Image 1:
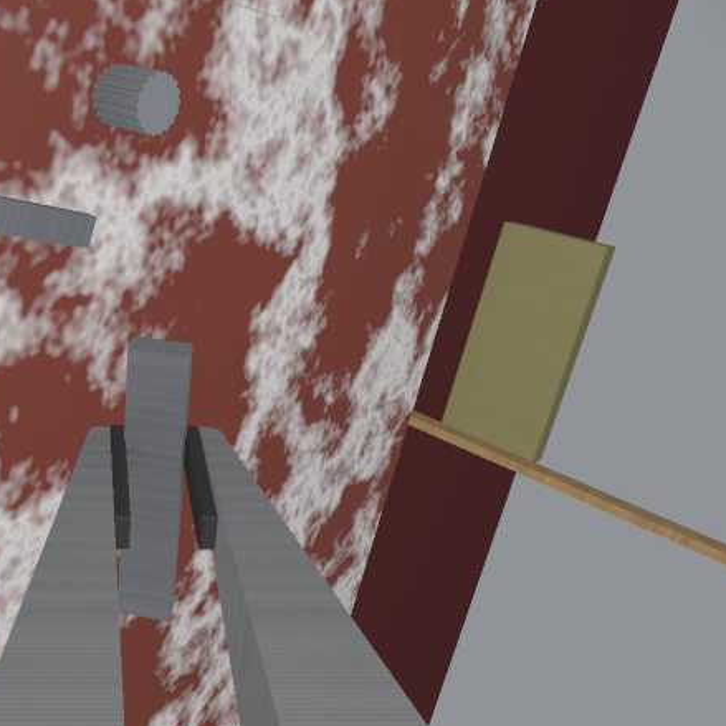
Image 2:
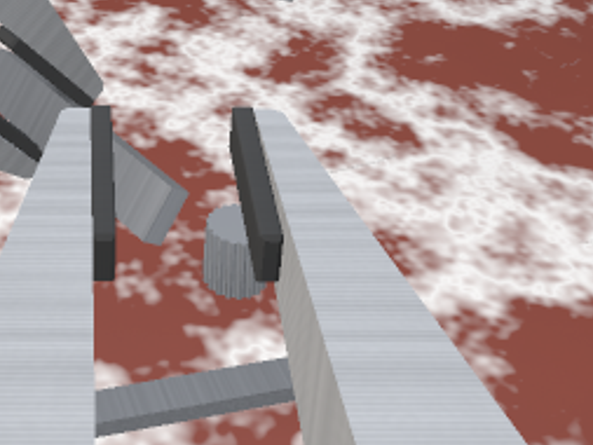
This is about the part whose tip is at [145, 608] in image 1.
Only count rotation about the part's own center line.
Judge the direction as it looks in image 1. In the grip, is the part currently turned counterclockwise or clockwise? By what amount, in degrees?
14 deg clockwise

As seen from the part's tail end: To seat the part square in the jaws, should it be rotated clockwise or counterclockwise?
Counterclockwise

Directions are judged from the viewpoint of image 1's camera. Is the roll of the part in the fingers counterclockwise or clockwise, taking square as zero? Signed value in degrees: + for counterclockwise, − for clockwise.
-14
